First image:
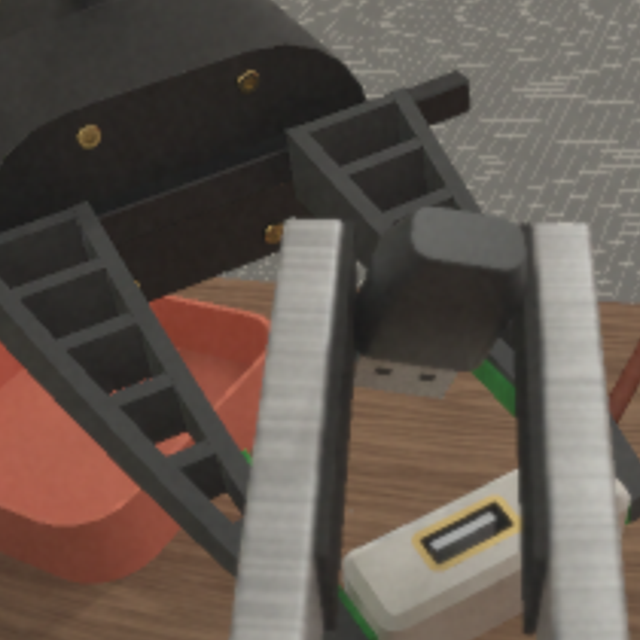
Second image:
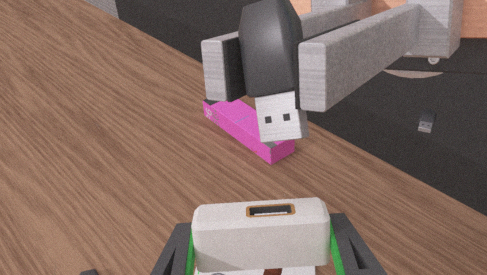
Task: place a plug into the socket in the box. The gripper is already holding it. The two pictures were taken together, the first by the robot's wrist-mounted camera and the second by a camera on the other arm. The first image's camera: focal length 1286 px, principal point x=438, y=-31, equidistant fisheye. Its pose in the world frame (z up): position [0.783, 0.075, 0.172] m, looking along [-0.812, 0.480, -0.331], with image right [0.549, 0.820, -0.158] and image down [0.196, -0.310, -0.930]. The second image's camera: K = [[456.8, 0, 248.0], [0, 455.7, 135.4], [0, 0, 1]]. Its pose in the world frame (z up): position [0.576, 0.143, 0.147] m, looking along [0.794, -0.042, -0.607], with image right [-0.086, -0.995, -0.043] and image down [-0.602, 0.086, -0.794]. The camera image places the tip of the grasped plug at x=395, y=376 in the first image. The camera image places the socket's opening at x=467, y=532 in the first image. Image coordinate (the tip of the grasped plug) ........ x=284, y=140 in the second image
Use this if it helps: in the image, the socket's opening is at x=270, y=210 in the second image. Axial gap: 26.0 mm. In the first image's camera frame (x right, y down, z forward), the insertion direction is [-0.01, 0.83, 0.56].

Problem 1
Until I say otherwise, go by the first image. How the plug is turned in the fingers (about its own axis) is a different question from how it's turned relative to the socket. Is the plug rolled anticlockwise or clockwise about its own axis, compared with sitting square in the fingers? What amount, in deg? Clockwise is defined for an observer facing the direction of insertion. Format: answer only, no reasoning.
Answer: Clockwise, 1.5 degrees
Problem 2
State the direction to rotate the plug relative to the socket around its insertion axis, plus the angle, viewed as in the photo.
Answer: counterclockwise, 32.2°
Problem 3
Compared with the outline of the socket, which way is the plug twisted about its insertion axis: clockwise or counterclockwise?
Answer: It's twisted clockwise.
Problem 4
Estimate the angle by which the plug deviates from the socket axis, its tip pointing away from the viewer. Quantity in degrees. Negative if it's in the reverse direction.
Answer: +13.0
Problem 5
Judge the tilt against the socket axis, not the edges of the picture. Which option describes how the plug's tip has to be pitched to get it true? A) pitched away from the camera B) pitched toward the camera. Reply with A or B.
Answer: B
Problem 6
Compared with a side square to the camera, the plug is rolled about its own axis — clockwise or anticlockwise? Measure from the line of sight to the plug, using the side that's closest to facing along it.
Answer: Anticlockwise
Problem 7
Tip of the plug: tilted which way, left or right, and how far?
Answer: 13.1° to the left
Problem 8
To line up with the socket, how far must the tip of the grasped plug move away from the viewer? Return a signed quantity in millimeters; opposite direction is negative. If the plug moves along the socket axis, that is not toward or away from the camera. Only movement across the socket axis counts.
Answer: -6.8
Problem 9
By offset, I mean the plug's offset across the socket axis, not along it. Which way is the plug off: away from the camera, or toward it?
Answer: away
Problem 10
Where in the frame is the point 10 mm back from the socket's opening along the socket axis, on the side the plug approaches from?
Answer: x=469, y=493
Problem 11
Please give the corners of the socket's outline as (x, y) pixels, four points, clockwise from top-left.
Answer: x=418, y=539, x=495, y=500, x=515, y=525, x=437, y=566
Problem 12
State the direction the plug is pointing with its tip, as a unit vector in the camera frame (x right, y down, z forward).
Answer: [-0.24, 0.66, 0.71]
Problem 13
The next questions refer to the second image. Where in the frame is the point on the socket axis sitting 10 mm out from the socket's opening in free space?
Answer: x=268, y=179
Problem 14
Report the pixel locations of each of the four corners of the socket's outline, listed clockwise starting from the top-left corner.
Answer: x=249, y=207, x=290, y=204, x=292, y=213, x=249, y=215
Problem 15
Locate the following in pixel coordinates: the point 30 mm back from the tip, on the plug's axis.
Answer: x=268, y=22
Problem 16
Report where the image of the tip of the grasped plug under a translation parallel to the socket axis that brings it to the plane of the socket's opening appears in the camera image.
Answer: x=288, y=228
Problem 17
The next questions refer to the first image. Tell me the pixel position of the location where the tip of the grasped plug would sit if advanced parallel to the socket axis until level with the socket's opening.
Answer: x=397, y=489
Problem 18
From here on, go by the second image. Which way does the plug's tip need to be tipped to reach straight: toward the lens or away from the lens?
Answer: Away from the lens, by 17.7°.
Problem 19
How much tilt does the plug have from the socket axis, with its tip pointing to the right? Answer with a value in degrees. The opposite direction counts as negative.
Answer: +5.2
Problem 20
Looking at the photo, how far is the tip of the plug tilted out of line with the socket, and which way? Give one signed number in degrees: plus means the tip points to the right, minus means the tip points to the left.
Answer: 5.2°
